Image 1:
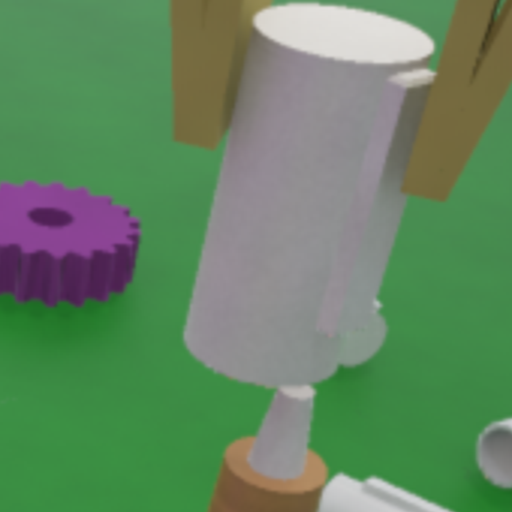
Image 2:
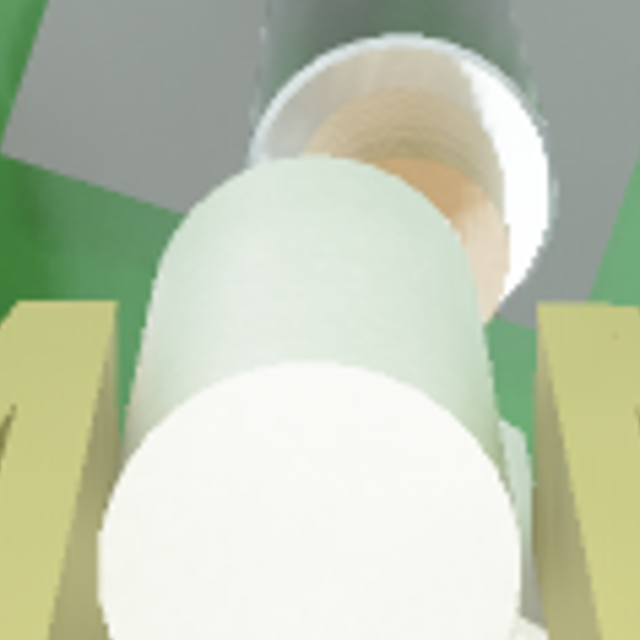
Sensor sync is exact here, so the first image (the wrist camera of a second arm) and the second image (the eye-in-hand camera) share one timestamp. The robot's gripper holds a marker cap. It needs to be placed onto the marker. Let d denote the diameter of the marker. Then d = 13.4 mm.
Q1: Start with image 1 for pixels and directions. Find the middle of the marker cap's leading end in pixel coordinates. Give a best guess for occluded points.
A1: (260, 349)
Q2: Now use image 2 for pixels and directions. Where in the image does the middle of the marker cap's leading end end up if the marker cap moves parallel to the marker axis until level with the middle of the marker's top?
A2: (315, 298)
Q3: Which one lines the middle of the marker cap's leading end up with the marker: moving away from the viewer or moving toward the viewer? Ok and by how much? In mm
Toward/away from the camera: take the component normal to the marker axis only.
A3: away, 0.9 mm
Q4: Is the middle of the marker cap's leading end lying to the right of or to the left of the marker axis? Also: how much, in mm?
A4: left, 5.1 mm
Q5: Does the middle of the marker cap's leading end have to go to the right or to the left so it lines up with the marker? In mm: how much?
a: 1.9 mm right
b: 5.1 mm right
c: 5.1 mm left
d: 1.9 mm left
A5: b
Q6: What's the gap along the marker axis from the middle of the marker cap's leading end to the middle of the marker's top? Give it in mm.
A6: 3.4 mm
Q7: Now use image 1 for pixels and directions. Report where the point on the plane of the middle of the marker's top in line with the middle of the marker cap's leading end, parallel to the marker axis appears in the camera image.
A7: (253, 374)
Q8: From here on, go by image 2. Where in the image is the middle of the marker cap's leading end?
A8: (315, 316)
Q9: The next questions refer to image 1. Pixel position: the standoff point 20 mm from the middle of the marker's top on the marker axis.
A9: (342, 225)
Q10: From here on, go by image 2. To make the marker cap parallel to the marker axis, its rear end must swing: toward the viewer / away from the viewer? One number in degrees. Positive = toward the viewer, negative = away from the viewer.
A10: 0
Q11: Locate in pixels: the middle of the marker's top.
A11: (410, 311)
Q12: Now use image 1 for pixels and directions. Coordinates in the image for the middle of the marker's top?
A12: (296, 389)
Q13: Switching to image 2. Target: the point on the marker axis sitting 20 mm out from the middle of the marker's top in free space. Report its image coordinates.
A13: (419, 433)
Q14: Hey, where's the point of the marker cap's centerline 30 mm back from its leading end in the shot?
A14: (310, 520)
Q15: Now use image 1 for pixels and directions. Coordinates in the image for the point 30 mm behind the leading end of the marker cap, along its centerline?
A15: (328, 88)
